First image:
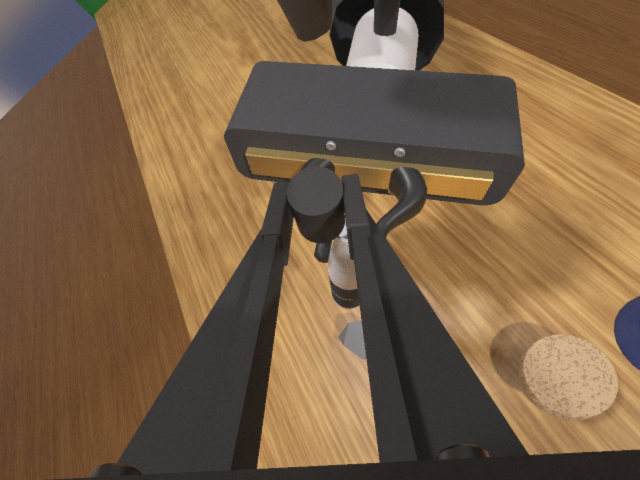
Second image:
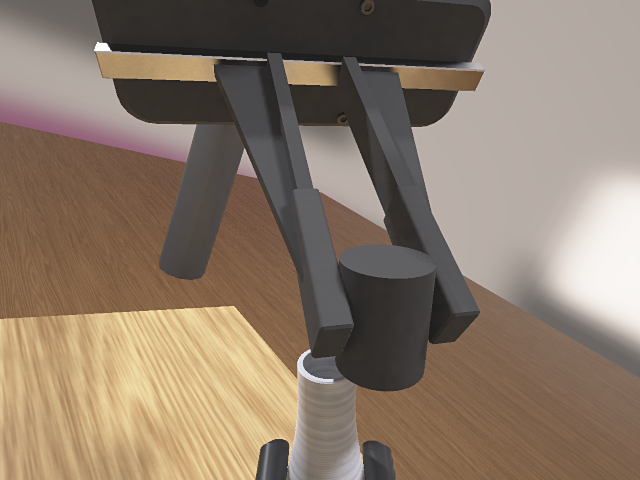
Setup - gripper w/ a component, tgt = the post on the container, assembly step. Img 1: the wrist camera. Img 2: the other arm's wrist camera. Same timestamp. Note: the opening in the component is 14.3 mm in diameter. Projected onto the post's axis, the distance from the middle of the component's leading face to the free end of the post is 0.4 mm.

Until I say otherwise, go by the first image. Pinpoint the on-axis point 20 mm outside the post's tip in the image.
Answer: (348,199)
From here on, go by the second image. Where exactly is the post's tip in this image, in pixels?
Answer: (327,362)
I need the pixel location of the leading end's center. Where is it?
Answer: (379,363)
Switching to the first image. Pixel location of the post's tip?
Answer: (348,226)
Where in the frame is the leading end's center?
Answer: (321,221)
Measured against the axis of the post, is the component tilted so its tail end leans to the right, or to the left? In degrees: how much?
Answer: 1.2° left
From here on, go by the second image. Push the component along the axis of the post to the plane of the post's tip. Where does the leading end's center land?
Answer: (378,364)
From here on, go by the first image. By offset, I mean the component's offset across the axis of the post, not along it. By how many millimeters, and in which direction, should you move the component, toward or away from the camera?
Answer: 3 mm toward the camera
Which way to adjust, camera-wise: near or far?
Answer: Near.
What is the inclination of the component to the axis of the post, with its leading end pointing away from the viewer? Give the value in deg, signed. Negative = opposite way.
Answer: 1.5
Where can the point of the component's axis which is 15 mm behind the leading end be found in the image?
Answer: (317,202)
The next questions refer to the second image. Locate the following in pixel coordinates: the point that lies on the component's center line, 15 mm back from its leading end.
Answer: (383,299)
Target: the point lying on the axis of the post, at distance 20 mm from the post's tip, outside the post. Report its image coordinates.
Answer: (328,278)
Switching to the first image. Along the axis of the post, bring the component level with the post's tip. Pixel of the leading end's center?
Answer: (321,222)
